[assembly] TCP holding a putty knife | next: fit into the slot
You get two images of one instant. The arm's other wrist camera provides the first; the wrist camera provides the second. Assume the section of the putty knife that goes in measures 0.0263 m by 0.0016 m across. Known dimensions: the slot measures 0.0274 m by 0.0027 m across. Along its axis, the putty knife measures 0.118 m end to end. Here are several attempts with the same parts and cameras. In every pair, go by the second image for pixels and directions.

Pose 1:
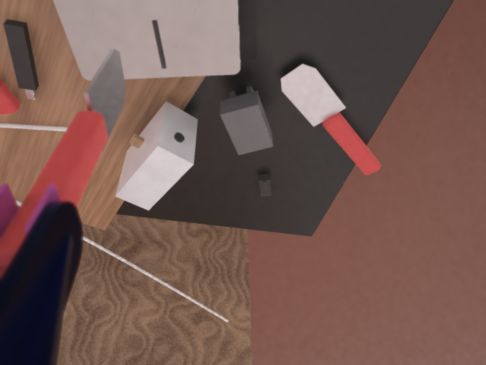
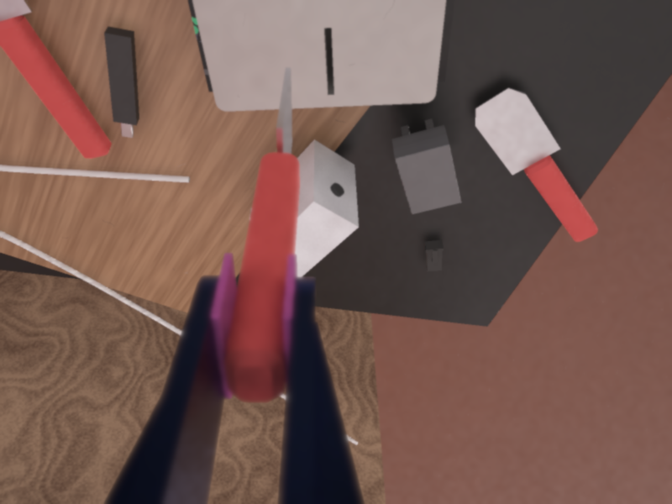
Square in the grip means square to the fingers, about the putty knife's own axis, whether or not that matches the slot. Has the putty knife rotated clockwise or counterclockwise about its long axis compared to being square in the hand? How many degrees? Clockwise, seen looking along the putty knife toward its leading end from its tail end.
0°
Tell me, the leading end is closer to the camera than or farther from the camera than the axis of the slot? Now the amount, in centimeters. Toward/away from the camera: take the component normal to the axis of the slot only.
closer, 0.29 cm
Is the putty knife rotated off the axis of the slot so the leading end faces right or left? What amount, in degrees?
right, 1°

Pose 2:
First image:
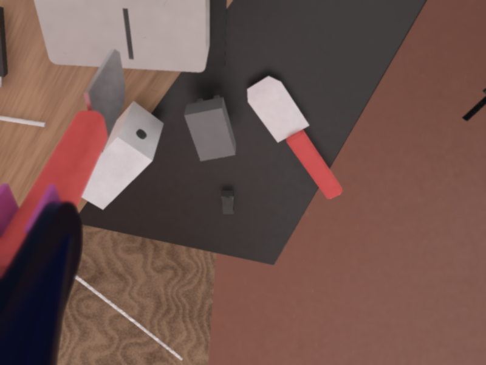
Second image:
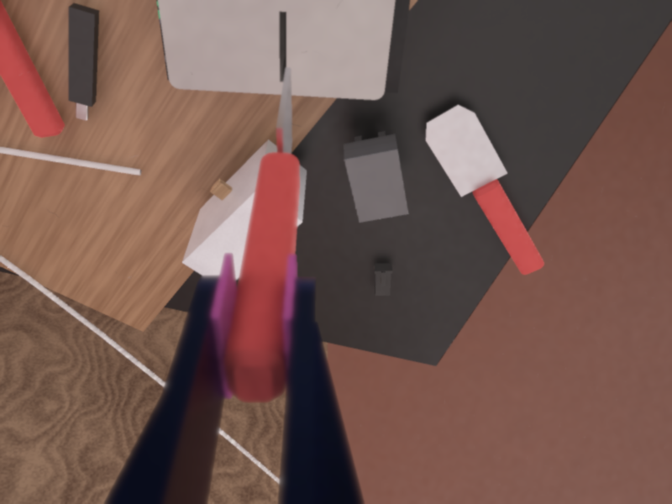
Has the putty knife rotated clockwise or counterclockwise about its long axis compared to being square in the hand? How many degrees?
0°
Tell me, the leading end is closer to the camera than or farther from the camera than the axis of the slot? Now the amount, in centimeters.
farther, 0.10 cm
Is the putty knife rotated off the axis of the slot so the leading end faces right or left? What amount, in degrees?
left, 1°
